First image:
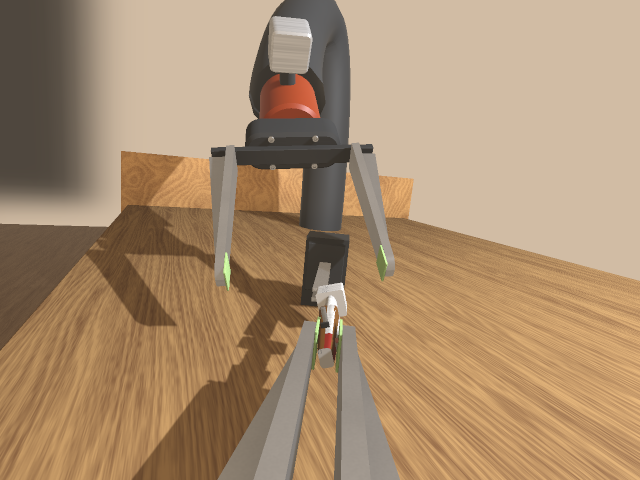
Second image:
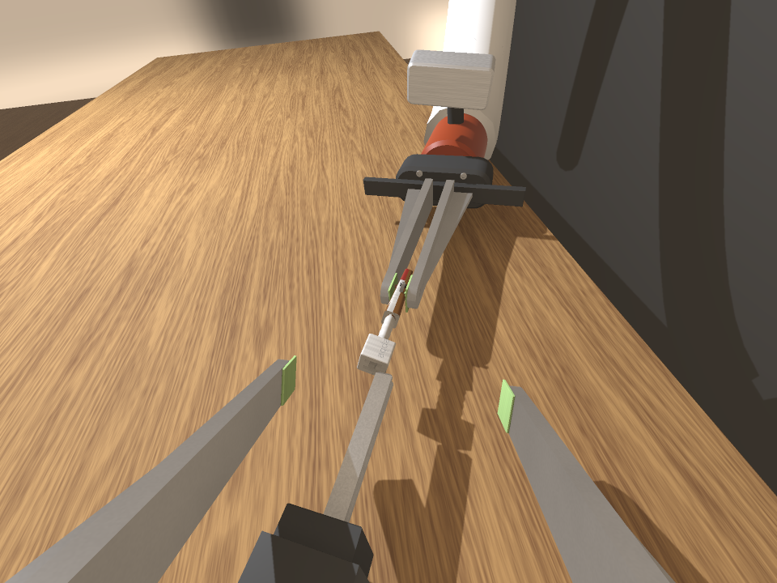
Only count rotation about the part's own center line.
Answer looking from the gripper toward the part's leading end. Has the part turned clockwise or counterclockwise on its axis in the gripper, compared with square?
counterclockwise

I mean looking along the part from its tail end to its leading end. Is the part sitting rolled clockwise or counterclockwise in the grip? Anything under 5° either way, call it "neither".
counterclockwise

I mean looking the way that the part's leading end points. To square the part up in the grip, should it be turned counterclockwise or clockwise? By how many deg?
16.7° clockwise

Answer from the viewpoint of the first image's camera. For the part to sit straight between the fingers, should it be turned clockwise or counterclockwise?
clockwise
